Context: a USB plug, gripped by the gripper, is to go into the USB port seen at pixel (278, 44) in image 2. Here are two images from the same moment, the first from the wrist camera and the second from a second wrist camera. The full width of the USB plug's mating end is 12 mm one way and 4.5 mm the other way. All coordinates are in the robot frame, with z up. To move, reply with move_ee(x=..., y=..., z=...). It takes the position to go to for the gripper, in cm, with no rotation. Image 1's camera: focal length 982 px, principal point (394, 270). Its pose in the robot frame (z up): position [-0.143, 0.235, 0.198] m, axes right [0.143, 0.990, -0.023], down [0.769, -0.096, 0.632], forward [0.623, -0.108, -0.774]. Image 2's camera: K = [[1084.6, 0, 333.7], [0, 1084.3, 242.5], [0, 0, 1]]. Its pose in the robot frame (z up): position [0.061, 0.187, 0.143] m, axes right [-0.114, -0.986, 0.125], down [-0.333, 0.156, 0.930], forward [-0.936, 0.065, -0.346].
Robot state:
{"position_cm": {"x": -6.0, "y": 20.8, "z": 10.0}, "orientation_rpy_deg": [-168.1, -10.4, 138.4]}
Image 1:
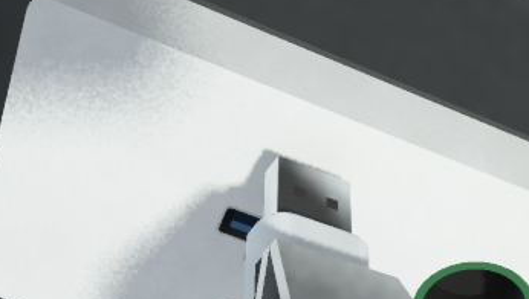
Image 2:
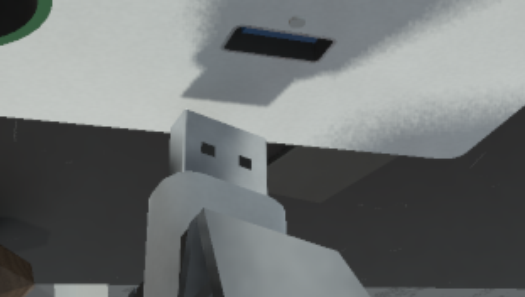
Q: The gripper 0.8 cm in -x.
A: move_ee(x=-6.8, y=20.8, z=10.0)

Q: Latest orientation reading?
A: [-168.1, -10.4, 138.4]

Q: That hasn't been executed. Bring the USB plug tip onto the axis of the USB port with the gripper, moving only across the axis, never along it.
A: move_ee(x=-4.8, y=19.8, z=10.0)
